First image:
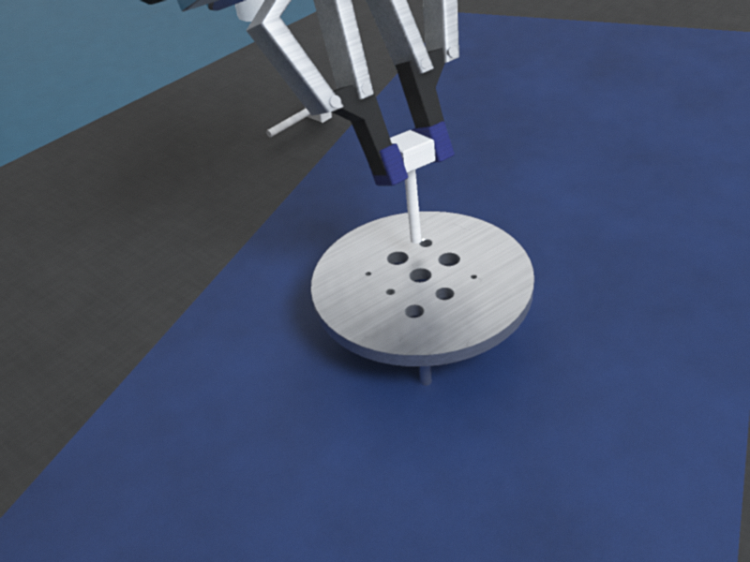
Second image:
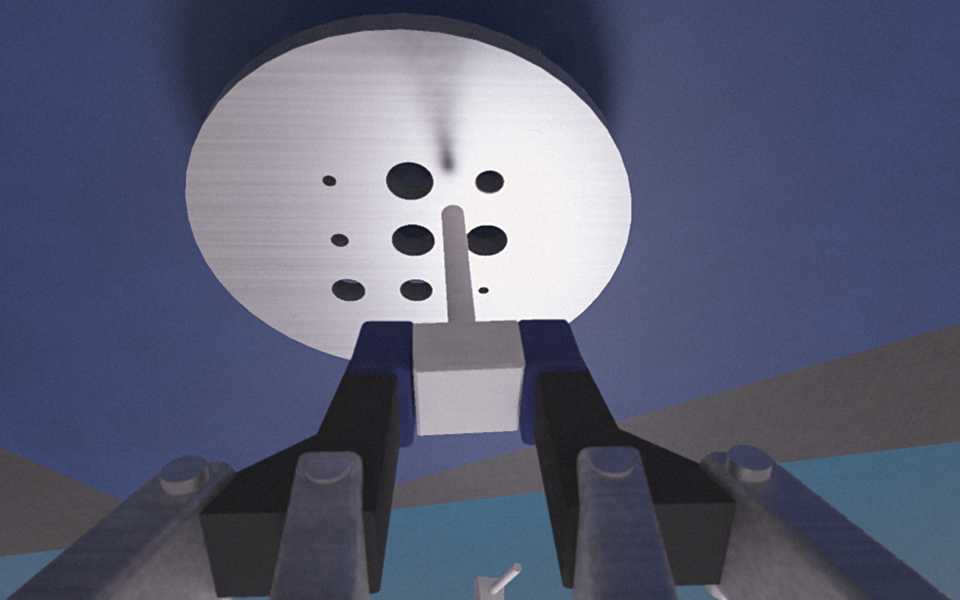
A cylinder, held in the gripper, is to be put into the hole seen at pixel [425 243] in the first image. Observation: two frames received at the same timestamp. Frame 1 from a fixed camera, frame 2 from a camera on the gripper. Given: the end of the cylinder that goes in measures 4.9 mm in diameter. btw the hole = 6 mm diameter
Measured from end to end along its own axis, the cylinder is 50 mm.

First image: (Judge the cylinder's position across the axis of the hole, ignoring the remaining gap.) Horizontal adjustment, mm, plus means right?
5 mm

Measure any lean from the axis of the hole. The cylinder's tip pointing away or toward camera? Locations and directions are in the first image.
toward

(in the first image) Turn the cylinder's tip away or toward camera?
away

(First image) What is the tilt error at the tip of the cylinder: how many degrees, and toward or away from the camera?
6° toward the camera

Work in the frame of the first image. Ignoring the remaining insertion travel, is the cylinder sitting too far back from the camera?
No.

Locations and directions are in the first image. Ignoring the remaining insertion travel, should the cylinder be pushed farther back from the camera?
Yes.

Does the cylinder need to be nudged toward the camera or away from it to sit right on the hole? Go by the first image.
Away from it
